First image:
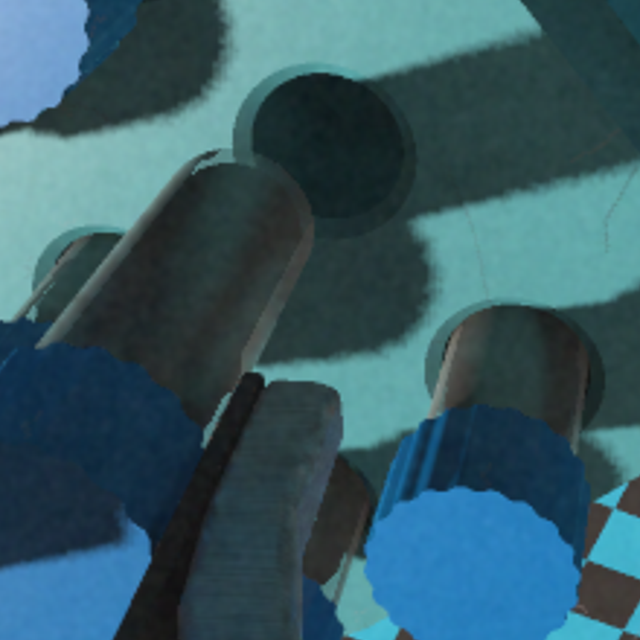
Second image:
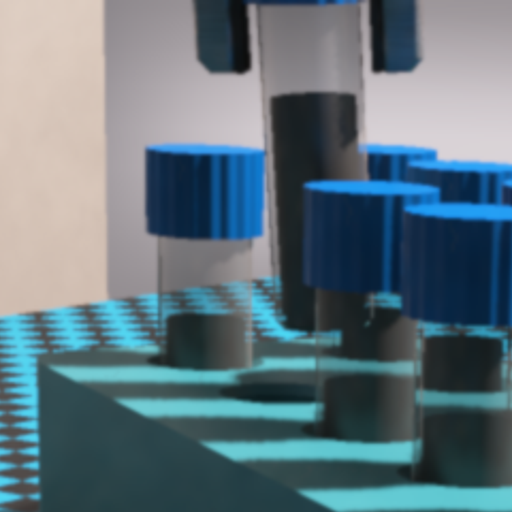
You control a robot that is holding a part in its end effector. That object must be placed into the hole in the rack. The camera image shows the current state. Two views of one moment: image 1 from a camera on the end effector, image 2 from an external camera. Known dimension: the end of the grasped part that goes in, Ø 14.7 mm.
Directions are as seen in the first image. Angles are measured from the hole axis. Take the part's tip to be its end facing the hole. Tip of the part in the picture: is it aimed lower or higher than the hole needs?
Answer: lower
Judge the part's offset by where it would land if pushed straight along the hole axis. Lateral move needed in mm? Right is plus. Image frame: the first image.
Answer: 5.9 mm
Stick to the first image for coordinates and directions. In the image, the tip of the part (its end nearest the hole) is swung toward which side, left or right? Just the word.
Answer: left
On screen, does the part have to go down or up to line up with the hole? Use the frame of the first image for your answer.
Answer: Up
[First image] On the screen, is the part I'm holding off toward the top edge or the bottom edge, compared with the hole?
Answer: bottom
